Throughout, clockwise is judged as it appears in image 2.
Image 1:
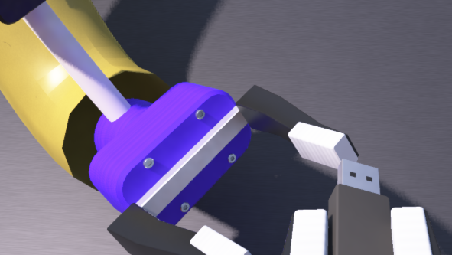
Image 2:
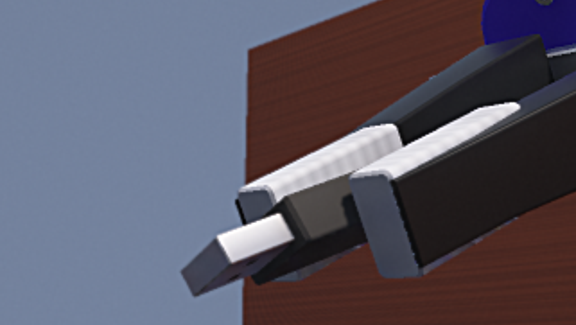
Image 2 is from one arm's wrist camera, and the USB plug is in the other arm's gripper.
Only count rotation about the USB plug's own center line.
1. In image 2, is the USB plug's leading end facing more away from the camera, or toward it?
toward

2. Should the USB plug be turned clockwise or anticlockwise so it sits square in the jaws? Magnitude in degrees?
23° clockwise
